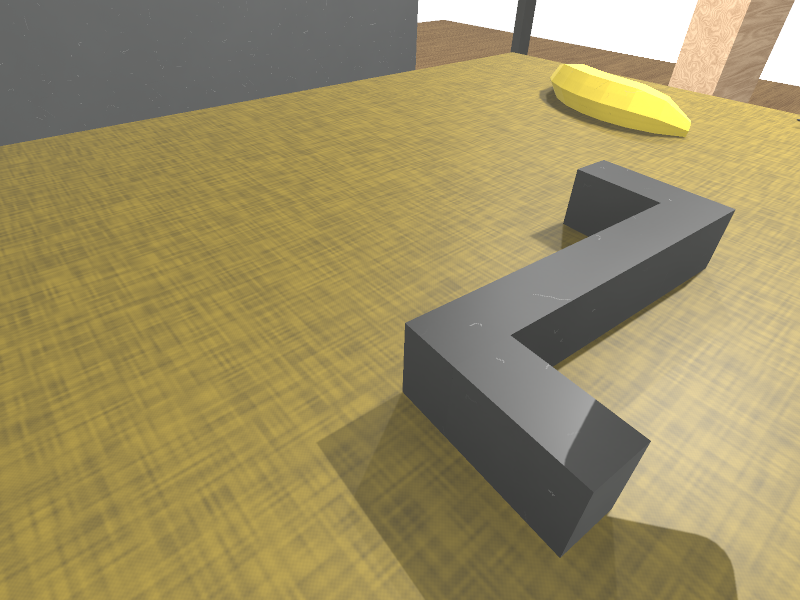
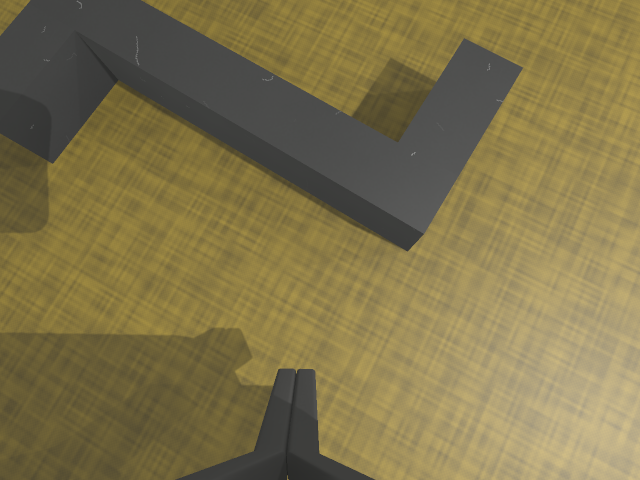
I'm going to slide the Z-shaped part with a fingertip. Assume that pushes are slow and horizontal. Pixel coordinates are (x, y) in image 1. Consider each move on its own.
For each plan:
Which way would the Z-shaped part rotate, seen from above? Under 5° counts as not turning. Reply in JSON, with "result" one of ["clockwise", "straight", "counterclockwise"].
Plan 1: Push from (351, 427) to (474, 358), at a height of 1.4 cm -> {"result": "straight"}
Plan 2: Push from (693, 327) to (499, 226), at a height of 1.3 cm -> {"result": "counterclockwise"}
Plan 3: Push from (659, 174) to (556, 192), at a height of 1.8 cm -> {"result": "counterclockwise"}
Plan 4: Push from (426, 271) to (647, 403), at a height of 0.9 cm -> {"result": "counterclockwise"}
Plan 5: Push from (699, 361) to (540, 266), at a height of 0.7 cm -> {"result": "counterclockwise"}
